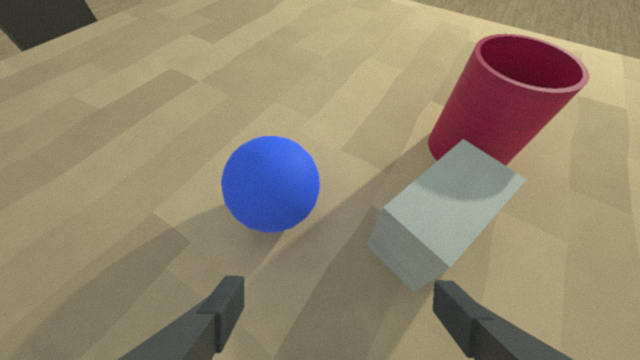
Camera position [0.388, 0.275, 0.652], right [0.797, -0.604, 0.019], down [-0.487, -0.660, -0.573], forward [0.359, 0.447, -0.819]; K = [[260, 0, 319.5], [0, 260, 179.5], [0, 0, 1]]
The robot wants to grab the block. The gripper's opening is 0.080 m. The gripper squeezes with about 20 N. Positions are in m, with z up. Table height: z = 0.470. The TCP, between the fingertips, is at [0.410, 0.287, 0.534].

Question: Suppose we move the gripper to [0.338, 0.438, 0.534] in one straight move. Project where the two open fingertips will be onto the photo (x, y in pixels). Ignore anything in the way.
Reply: [12, 151] and [149, 154]

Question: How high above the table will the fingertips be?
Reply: 0.064 m

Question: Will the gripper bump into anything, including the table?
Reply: No

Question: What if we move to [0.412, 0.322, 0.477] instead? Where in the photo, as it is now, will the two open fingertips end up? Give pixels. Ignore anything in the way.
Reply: [240, 264] and [360, 267]

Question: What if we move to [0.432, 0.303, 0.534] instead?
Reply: [270, 234] and [435, 237]

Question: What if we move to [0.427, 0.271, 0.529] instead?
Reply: [300, 301] and [483, 305]

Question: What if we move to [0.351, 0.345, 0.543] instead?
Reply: [46, 259] and [240, 263]

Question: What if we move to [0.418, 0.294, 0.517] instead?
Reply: [259, 277] and [419, 281]

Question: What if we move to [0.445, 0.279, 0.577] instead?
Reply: [326, 213] and [572, 219]
